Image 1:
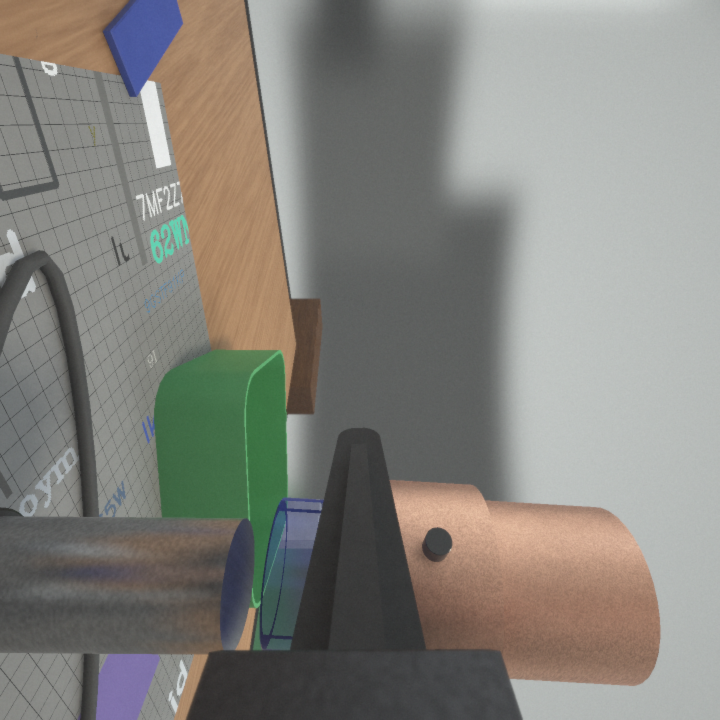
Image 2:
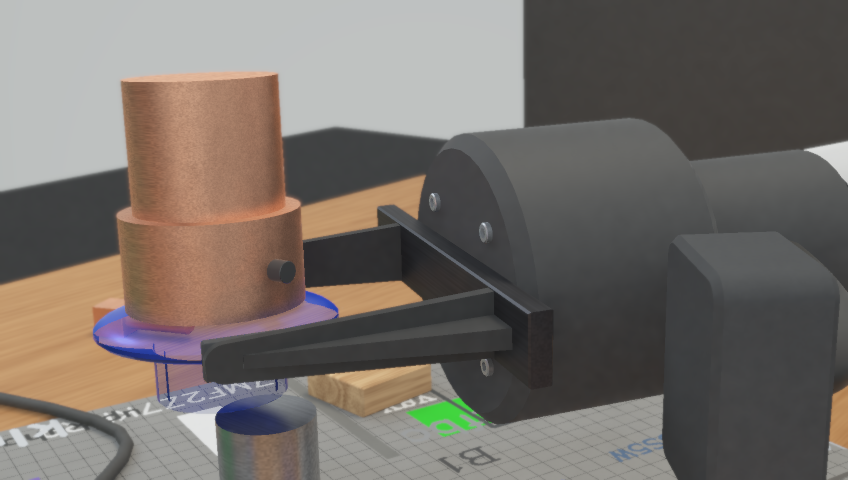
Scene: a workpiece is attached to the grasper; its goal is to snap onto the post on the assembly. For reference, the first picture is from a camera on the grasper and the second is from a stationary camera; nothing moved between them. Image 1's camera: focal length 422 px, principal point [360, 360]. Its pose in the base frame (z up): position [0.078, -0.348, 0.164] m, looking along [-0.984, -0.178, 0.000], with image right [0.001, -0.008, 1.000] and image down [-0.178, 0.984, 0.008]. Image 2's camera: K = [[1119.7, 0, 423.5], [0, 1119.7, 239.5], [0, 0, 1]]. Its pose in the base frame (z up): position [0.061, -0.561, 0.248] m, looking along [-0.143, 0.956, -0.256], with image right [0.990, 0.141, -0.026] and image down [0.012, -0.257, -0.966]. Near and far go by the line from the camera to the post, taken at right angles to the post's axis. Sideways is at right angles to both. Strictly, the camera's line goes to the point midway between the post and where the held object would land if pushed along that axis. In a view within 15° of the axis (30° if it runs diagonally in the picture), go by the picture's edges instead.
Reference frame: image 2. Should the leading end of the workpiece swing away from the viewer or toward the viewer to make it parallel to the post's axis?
away
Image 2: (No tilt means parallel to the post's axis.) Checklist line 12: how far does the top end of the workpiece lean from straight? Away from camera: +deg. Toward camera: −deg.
3°
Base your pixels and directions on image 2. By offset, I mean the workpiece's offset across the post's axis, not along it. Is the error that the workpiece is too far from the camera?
Yes
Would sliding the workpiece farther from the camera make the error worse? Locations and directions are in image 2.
Yes
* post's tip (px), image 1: [239, 582]
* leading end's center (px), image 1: [275, 569]
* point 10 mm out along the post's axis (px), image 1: [288, 582]
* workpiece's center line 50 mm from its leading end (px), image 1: [493, 582]
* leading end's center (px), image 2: [223, 391]
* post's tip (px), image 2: [266, 413]
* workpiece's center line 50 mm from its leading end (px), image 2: [208, 187]
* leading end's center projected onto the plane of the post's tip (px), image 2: [224, 411]
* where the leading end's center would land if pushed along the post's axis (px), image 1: [252, 568]
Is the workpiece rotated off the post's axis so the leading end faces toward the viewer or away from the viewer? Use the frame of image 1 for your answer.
toward
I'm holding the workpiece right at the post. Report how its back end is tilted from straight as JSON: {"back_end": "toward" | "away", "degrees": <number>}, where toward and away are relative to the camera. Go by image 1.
{"back_end": "away", "degrees": 2}
